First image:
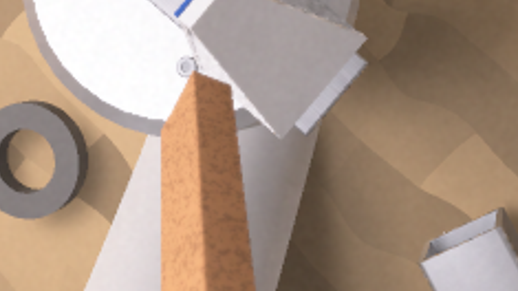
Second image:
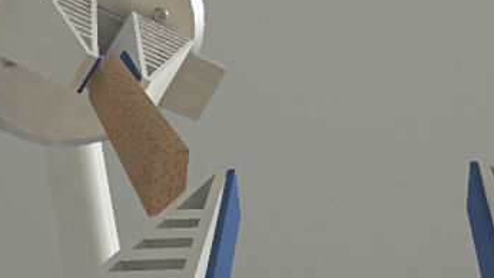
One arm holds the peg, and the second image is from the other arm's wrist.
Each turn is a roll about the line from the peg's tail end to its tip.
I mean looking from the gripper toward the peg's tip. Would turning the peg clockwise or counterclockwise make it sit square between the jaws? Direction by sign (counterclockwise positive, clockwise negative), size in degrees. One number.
26
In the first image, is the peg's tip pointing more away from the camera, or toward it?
away
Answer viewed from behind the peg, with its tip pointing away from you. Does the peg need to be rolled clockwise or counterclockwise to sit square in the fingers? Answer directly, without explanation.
counterclockwise
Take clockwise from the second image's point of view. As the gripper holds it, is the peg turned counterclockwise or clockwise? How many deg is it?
counterclockwise, 26°
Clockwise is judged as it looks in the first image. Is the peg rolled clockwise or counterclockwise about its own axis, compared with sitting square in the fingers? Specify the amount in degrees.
clockwise, 26°
